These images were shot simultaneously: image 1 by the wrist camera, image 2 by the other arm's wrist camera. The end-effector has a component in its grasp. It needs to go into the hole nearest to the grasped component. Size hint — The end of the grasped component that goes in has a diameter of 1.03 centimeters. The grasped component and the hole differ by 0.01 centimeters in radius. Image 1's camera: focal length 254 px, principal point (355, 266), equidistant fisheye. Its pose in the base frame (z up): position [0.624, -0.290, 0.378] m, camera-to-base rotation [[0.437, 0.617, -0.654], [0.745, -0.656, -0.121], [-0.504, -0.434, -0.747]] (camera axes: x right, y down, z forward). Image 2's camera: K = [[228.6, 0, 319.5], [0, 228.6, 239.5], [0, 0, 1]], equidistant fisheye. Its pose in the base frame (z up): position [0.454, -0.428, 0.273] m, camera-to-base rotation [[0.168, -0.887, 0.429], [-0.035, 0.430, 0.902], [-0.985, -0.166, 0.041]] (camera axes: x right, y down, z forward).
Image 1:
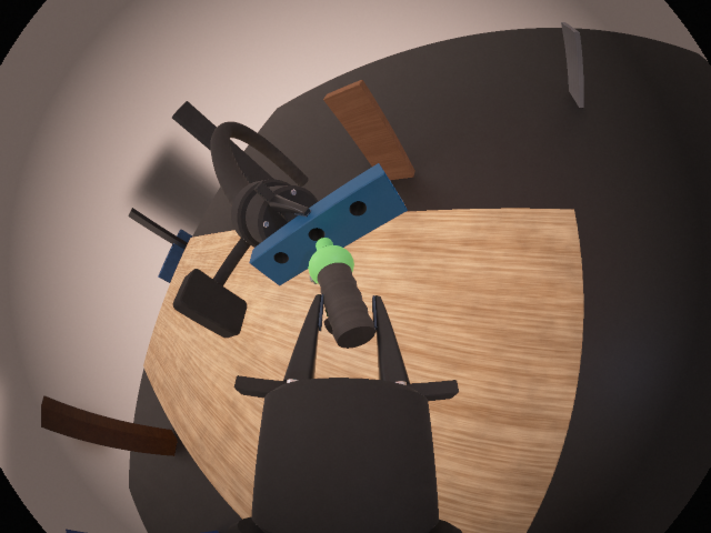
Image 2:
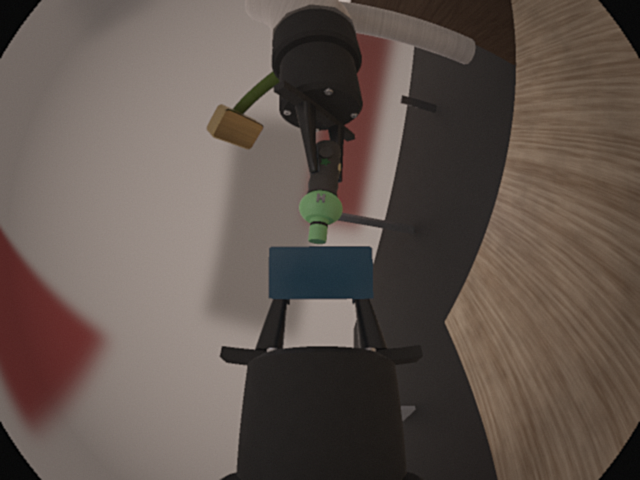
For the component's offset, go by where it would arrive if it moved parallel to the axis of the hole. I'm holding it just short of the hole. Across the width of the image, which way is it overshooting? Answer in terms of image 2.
To the right.

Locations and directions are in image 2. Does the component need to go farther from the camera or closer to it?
Closer to the camera, by 3.5 mm.

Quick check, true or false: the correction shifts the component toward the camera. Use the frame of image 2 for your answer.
True

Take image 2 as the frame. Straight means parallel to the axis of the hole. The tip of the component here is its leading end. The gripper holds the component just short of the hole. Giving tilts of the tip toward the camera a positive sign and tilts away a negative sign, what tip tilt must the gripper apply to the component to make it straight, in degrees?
-8°

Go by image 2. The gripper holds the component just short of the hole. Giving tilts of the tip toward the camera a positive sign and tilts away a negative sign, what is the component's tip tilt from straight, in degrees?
+8°

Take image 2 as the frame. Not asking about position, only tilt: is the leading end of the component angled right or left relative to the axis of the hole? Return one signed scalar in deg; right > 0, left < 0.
-6

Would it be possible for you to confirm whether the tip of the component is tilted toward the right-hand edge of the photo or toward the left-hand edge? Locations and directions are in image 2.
It is tilted toward the left-hand edge.
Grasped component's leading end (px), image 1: (323, 244)
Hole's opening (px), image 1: (316, 234)
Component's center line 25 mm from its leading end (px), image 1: (333, 272)
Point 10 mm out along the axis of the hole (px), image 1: (316, 244)
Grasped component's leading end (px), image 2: (317, 241)
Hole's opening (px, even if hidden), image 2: (312, 259)
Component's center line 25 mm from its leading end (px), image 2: (321, 201)
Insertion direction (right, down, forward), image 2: [0.00, 0.99, -0.16]
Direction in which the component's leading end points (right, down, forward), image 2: [-0.10, 0.95, -0.30]
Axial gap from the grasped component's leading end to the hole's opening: 0.0101 m
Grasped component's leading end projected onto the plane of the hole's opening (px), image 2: (317, 260)
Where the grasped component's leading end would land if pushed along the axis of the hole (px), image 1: (323, 234)
